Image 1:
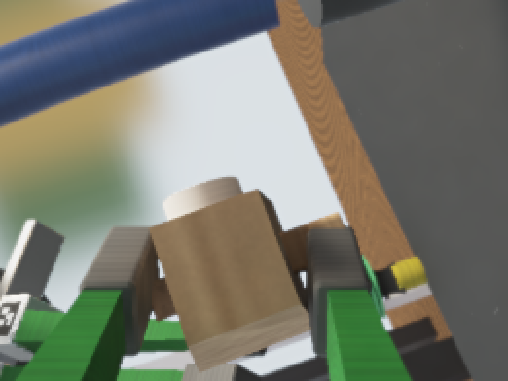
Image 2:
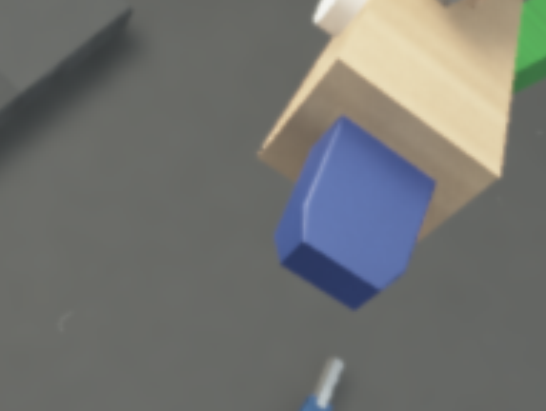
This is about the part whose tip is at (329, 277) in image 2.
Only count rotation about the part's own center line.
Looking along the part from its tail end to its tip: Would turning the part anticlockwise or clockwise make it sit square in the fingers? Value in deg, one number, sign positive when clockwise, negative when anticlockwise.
20.1
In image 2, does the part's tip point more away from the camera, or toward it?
toward
